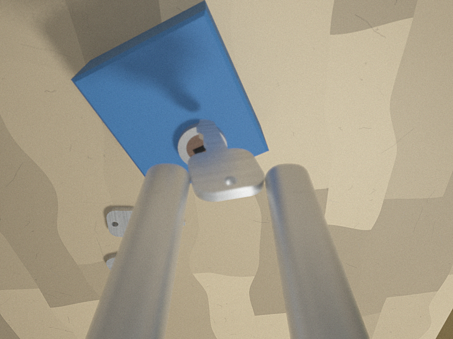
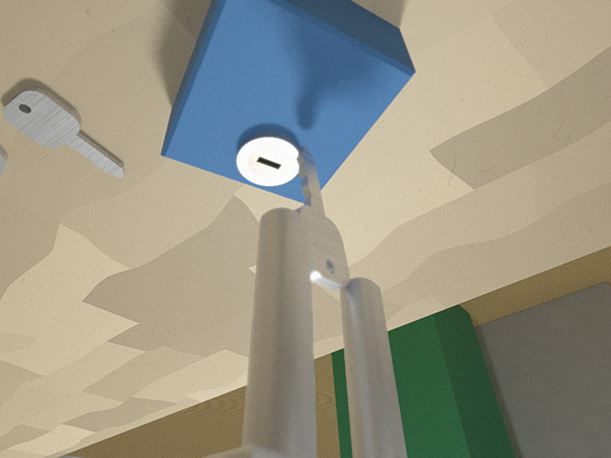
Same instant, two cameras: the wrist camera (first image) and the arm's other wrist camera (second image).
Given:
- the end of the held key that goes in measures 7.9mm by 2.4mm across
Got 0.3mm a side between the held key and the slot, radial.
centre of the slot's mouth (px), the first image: [202, 148]
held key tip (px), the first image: [202, 122]
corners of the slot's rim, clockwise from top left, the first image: [192, 149], [210, 141], [213, 147], [195, 155]
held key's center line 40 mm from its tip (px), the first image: [229, 181]
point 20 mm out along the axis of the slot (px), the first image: [203, 175]
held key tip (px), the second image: [302, 148]
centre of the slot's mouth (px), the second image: [269, 163]
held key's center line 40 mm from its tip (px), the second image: [324, 263]
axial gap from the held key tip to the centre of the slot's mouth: 2.3 mm
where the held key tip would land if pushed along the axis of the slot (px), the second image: [302, 144]
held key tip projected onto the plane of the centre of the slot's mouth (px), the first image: [202, 119]
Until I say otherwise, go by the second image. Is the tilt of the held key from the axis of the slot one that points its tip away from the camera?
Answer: no
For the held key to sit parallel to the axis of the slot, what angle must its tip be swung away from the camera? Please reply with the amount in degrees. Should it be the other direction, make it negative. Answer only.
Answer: 9
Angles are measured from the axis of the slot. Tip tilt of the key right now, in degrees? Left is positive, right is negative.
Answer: +6°
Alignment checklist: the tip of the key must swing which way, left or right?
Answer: right
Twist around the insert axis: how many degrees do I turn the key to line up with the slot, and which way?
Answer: 24°, counterclockwise
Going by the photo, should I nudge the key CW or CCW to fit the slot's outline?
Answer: Nudge it 24° CCW.
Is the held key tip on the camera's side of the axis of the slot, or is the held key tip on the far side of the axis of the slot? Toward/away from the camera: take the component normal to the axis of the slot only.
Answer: camera's side
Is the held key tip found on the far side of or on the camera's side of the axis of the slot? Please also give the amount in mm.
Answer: camera's side, 7.7 mm
